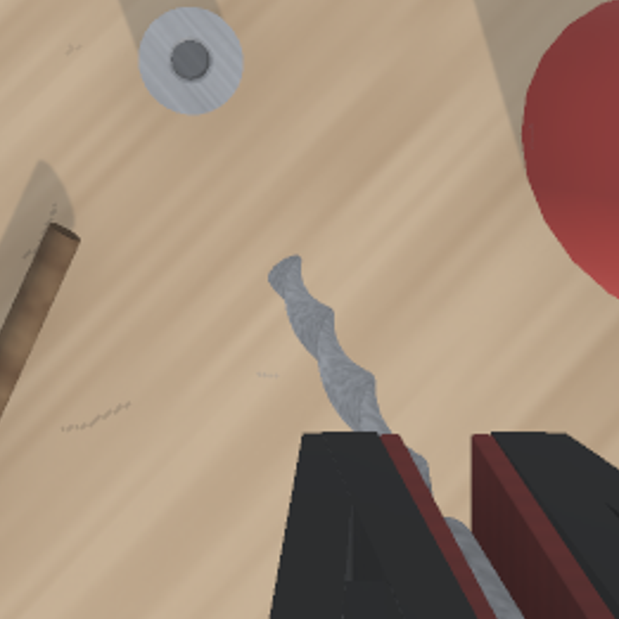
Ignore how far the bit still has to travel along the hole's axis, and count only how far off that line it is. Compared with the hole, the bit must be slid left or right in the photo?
Left
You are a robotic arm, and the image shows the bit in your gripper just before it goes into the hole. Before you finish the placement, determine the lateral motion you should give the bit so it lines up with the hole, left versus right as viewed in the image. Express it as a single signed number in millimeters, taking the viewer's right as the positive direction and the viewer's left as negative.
-7 mm
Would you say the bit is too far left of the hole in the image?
No
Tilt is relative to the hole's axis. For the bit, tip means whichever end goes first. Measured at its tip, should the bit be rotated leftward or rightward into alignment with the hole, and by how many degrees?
Rightward, 8.7°
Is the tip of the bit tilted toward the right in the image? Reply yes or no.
no
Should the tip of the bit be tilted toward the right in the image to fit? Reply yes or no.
yes
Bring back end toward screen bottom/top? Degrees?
Toward screen top, 13.7°
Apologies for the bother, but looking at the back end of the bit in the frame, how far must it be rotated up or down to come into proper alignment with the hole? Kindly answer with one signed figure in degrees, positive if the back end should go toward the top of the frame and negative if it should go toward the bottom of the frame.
+13.7°
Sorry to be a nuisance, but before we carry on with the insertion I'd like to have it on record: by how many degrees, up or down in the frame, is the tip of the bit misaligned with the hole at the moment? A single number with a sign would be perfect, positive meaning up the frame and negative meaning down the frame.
+13.7°
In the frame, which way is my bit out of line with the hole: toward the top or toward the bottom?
bottom
